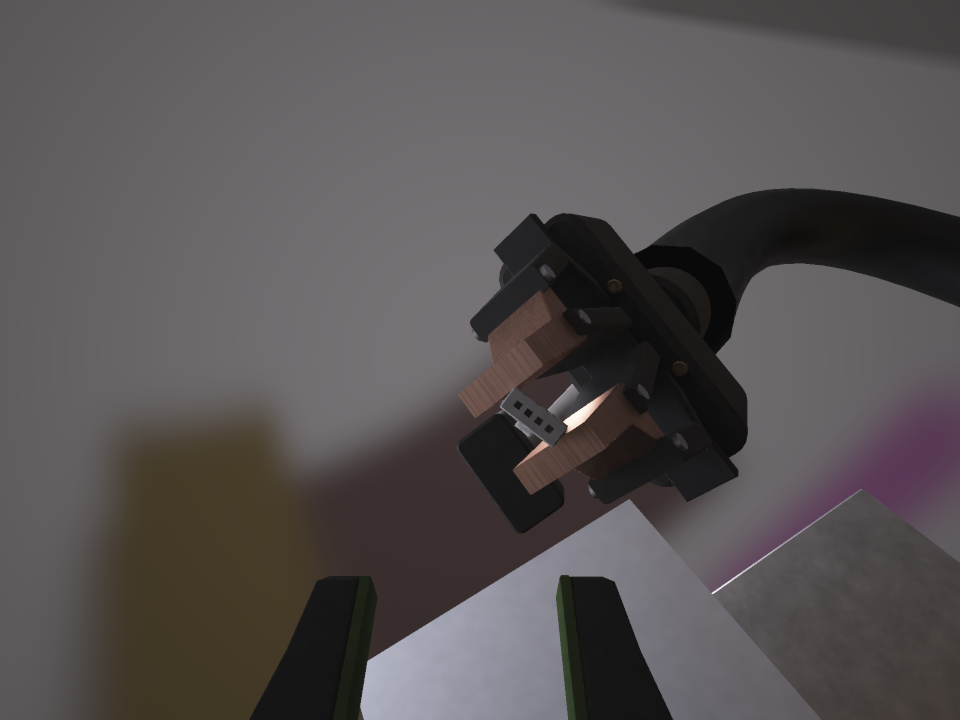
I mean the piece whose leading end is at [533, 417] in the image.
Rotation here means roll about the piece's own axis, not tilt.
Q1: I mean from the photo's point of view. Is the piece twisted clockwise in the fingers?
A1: no

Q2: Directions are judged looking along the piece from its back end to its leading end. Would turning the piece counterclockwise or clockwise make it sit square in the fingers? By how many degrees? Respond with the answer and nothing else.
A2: counterclockwise, 16°
